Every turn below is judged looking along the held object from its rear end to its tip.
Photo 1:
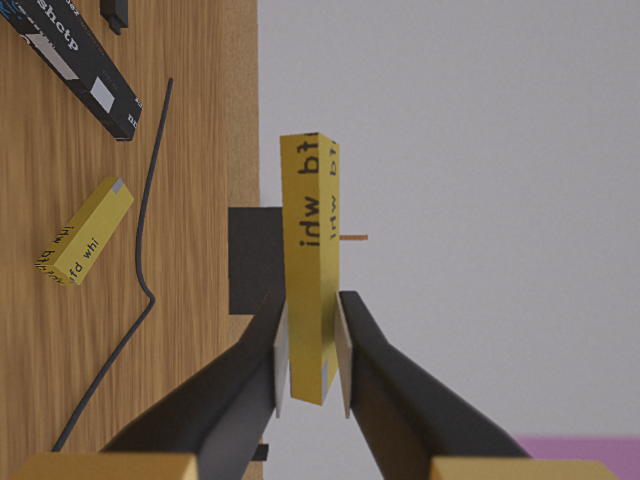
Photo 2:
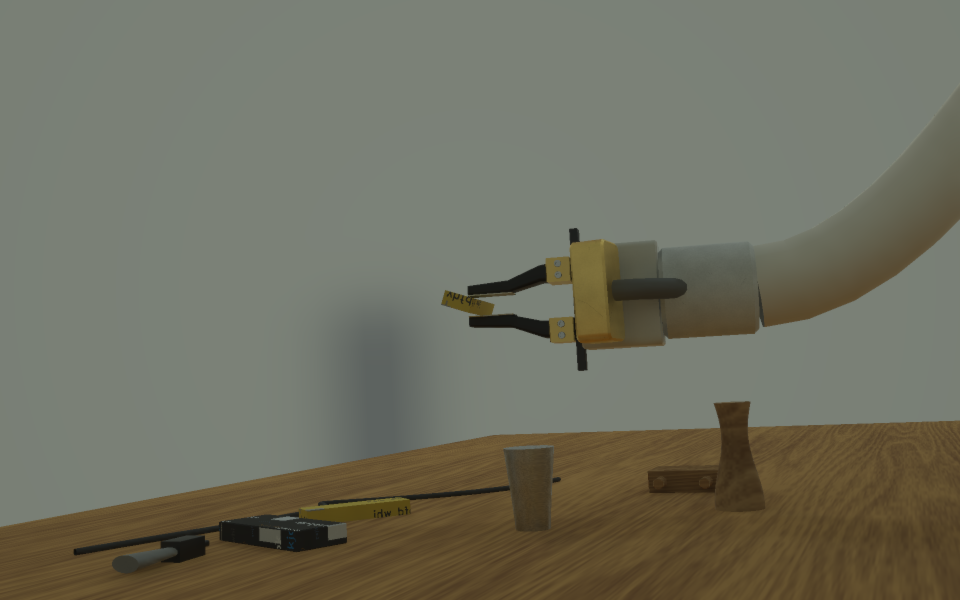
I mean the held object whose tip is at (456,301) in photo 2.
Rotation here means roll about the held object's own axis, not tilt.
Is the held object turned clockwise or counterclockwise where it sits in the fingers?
Counterclockwise
